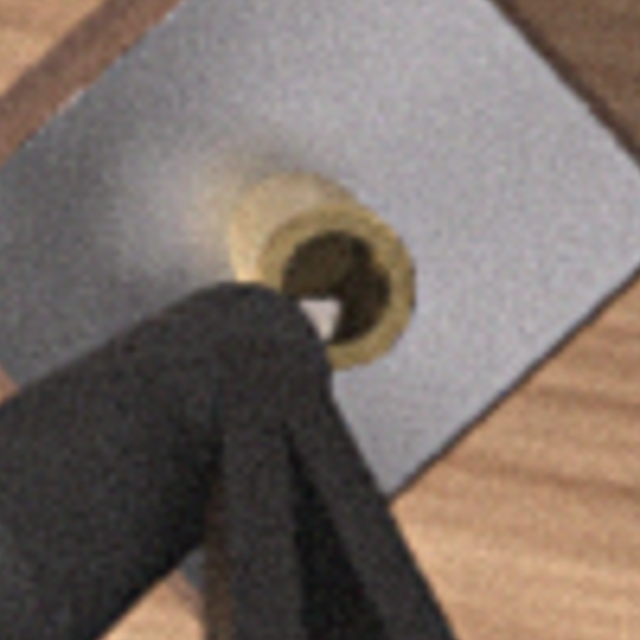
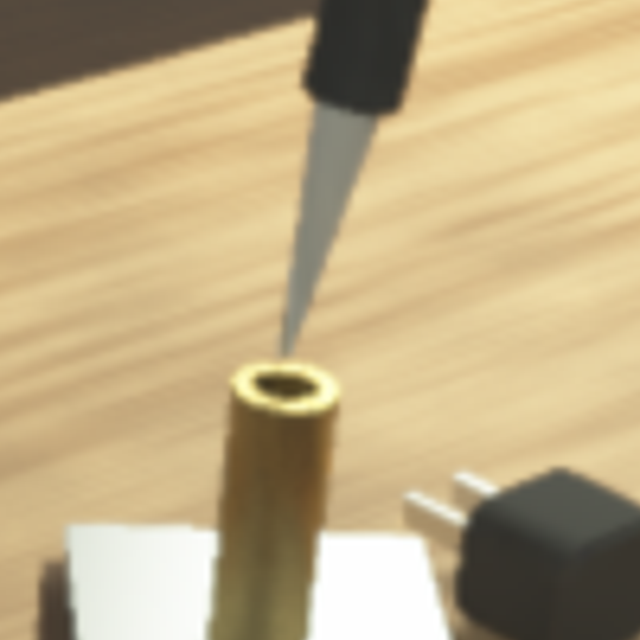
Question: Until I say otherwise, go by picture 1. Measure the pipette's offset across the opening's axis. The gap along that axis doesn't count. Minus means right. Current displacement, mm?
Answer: 0.9 mm
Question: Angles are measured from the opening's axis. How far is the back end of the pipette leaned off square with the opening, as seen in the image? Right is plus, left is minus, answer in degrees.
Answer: -16°
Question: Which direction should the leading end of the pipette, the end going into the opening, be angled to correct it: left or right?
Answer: left
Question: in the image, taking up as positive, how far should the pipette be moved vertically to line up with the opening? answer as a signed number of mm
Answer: +1.2 mm
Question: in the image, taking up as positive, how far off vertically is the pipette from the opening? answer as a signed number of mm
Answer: -1.2 mm
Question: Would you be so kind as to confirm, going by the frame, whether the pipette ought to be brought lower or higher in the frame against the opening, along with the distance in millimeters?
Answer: Higher, 1.2 mm
